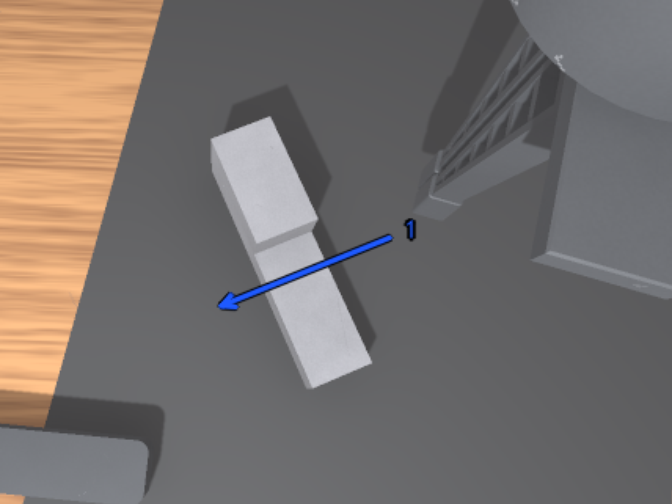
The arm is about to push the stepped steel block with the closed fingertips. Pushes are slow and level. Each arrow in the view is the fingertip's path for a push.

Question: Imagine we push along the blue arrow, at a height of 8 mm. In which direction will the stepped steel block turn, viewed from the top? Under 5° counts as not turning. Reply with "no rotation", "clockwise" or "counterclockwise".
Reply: clockwise
